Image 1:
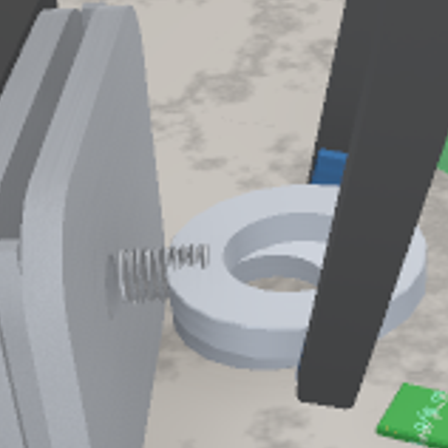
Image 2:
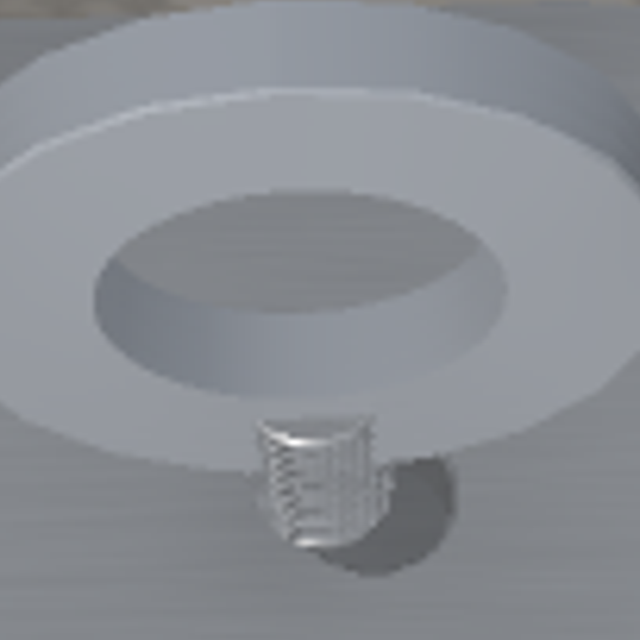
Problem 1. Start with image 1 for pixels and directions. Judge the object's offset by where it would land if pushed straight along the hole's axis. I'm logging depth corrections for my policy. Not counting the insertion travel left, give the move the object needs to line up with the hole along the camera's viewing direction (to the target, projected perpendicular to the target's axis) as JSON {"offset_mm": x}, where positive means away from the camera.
{"offset_mm": -2.8}
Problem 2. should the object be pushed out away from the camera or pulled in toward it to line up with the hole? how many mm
pulled in toward the camera, 2.8 mm
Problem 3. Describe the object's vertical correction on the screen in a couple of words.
Move it down
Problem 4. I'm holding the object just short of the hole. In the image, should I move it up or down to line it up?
down
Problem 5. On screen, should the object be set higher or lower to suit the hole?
lower
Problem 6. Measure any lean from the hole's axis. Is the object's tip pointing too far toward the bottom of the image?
Yes
